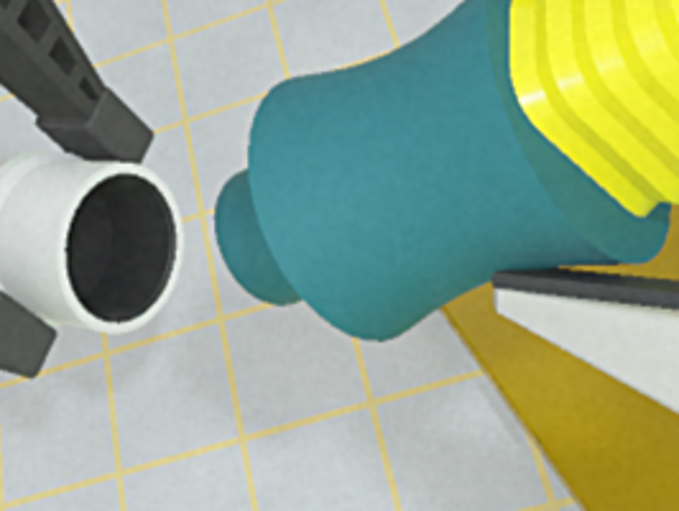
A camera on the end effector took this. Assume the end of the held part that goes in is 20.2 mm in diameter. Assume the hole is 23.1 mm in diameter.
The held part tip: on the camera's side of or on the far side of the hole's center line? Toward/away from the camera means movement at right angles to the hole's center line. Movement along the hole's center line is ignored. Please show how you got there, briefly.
Tip at (262, 238), hole at (123, 247)
Gap along the axis ≈ 32.4 mm
Pushed straight in, it lands at (113, 223)
Its miss has a component of 13.1 px towards the camera
Scale that way ≈ 4.54 px/mm
Offset = 13.1 / 4.54 = 2.9 mm
Answer: camera's side
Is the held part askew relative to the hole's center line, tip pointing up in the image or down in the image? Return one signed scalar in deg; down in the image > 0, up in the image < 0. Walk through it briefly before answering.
Tip at (262, 238)
50 mm back along its center line: (572, 110)
If it were straight, that would be at (599, 272)
The difference has a component of 159.4 px up in the image
At about 8.81 px/mm, that's 159.4 / 8.81 = 18.1 mm
Its back end leans asin(18.1 / 50) = 21° that way, so its tip points down in the image
Answer: 21
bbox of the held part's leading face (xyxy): [213, 175, 308, 304]
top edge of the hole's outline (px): (131, 178)
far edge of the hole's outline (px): (172, 252)
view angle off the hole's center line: 42°
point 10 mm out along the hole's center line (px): (165, 253)
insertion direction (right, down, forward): [-0.71, 0.00, 0.70]
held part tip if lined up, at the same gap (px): (272, 266)
